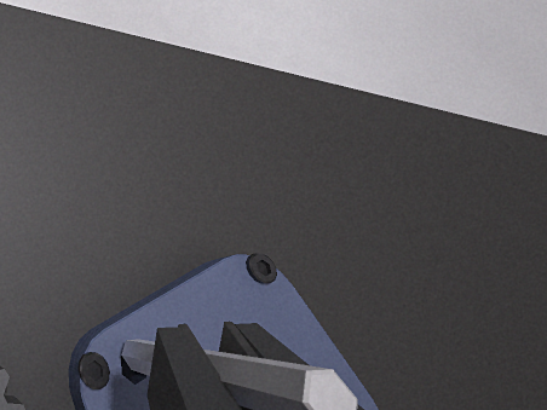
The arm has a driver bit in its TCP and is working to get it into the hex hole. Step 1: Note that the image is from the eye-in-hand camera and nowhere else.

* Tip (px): [134, 354]
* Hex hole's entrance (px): [133, 366]
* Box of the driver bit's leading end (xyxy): [121, 339, 148, 369]
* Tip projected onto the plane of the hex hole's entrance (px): [130, 353]

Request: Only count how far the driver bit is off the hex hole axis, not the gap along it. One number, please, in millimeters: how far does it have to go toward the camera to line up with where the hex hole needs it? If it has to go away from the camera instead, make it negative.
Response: -1 mm

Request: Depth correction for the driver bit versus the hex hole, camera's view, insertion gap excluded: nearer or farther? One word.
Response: farther

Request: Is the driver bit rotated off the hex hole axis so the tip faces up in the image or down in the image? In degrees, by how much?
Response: 1 degree up

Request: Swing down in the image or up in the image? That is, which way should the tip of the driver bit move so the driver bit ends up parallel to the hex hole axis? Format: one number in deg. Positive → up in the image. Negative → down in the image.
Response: -1

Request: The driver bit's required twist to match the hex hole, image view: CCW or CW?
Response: CCW

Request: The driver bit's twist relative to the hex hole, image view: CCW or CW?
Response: CW

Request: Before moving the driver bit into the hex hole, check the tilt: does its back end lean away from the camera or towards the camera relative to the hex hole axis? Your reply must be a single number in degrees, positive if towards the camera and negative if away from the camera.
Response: 1

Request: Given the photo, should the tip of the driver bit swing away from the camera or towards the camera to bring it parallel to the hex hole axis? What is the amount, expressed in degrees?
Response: 1 degree towards
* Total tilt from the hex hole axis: 2 degrees
